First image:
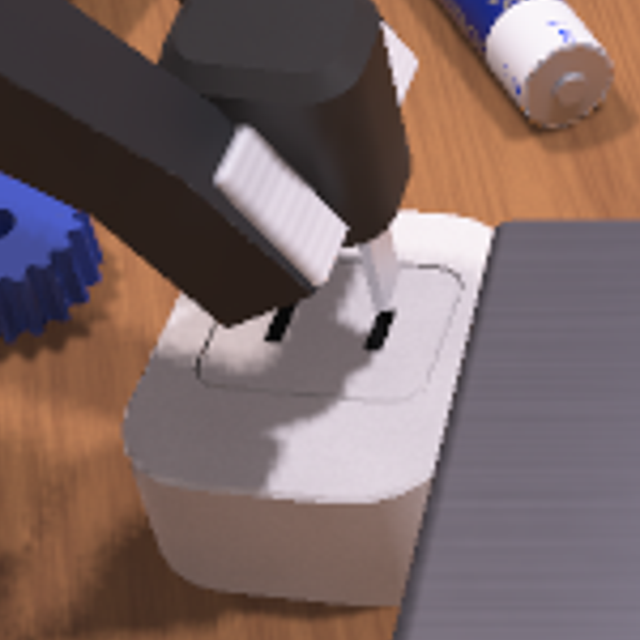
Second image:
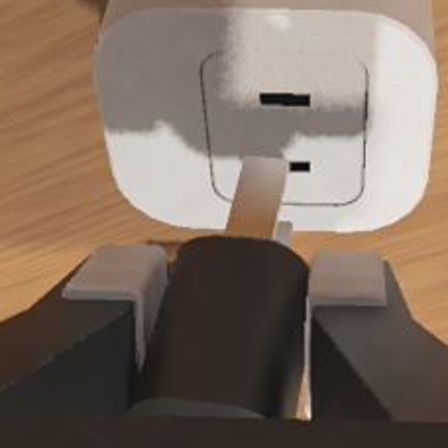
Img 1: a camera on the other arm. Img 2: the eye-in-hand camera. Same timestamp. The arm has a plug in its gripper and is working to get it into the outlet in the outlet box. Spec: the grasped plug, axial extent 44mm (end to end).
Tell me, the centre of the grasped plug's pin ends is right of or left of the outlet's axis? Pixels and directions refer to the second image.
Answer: Left
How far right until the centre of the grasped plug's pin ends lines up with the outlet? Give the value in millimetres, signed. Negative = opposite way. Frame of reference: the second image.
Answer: 2
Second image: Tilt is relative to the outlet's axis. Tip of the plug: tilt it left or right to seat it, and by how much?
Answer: Left by 6°
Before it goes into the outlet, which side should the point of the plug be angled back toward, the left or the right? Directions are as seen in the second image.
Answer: It should be angled back toward the left.
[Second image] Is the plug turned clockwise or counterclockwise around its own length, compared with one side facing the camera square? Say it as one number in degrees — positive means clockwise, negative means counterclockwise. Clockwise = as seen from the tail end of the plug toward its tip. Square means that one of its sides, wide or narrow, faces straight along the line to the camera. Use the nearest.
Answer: -12
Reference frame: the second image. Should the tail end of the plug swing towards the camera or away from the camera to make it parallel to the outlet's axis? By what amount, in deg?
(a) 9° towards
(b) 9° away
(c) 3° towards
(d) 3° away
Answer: c
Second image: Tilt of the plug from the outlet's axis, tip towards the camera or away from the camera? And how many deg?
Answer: Towards, 3°
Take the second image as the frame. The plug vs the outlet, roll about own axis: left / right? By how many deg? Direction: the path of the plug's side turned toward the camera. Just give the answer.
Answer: 0°
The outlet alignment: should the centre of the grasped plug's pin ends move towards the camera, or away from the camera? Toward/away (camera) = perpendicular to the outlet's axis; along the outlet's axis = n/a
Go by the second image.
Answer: Towards
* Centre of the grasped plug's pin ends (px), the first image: (336, 287)
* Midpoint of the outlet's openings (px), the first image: (330, 325)
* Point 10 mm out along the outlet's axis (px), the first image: (314, 267)
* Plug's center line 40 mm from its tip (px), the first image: (273, 52)
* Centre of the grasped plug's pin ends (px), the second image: (269, 191)
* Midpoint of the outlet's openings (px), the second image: (286, 134)
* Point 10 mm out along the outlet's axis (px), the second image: (282, 181)
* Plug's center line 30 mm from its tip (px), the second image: (228, 366)
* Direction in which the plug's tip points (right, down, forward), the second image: [0.13, -0.76, 0.63]
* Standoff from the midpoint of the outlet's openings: 9 mm
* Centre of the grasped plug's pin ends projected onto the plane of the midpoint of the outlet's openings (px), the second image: (273, 149)
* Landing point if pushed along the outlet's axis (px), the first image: (349, 339)
